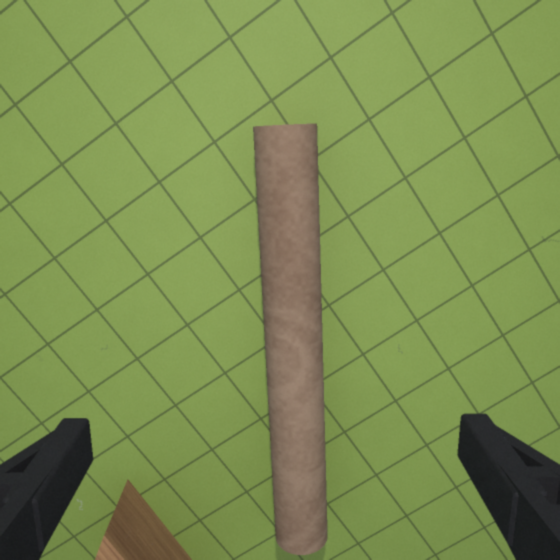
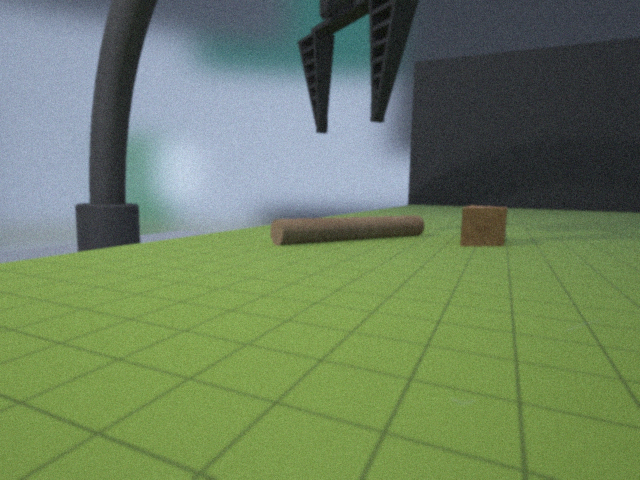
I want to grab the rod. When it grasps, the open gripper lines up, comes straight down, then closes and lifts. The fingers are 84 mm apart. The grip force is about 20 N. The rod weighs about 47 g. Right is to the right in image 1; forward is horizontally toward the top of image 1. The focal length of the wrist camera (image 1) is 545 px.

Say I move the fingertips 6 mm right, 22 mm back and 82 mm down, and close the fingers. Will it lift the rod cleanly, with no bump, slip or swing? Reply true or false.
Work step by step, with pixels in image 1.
Open fingertips: (180, 374) and (398, 372)
Their height above the table: 27 mm
Way in: clear.
Between the pads: nothing. They close 4 mm short of it.
Answer: false

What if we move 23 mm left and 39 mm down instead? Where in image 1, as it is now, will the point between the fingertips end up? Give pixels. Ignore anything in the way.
(198, 367)

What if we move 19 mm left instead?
(191, 437)

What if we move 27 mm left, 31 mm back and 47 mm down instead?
(193, 444)

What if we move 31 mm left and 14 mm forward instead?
(136, 381)

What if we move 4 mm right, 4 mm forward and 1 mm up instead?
(295, 423)

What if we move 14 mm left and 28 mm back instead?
(220, 541)

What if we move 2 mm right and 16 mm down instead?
(282, 404)
